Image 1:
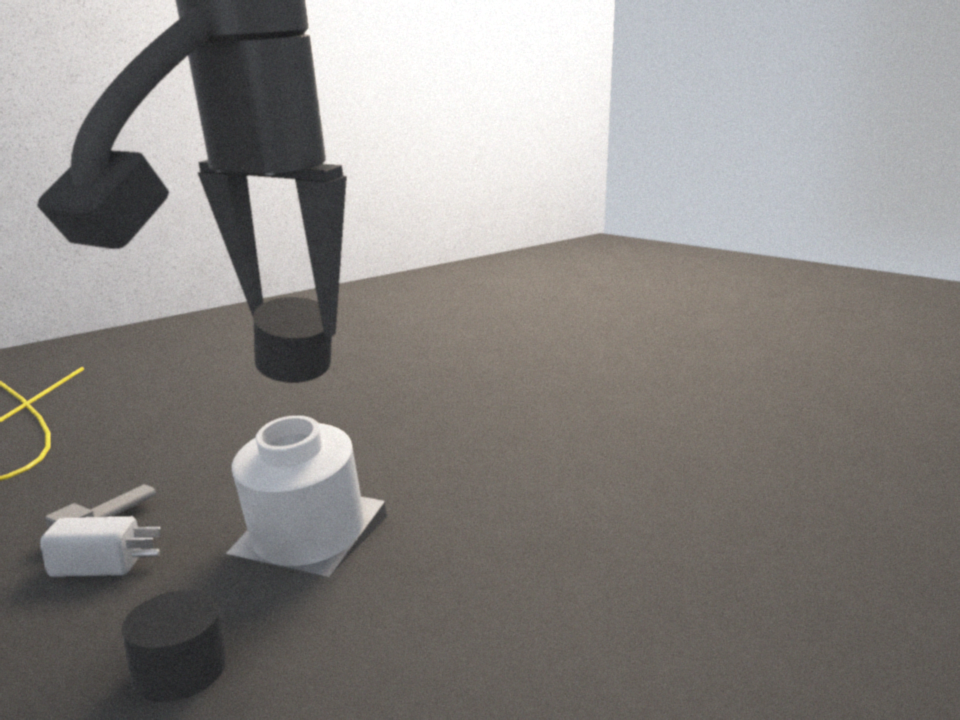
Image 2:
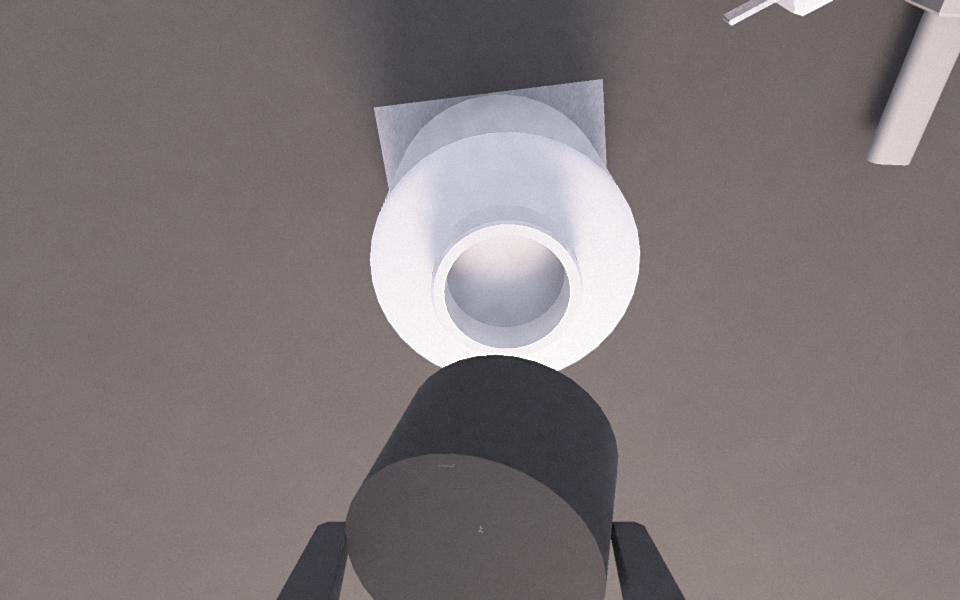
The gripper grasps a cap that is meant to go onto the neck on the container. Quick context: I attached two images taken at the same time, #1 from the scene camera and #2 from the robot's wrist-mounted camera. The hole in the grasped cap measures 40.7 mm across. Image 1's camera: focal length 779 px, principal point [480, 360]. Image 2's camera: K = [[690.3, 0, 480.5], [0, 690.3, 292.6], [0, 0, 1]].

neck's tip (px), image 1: [287, 431]
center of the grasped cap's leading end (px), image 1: [293, 361]
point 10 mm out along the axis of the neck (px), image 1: [284, 418]
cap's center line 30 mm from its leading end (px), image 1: [293, 319]
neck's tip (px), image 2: [507, 294]
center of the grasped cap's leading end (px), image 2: [508, 448]
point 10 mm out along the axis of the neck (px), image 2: [508, 311]
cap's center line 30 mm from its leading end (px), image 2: [472, 555]
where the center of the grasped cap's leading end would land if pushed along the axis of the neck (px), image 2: [502, 349]
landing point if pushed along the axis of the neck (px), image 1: [304, 419]
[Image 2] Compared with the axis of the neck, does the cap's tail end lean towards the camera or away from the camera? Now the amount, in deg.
towards, 1°
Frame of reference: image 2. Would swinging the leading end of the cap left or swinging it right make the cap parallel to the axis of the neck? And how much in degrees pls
left, 14°
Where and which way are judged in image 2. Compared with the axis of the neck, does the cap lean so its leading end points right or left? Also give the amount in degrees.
right, 14°
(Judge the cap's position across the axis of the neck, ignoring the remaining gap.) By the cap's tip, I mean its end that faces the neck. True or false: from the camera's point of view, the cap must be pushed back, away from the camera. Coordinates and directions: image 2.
False
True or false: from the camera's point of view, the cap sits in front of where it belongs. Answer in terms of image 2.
False
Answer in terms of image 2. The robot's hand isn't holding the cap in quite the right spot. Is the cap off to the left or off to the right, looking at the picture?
It's off to the left.
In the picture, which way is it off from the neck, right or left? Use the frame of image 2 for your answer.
left
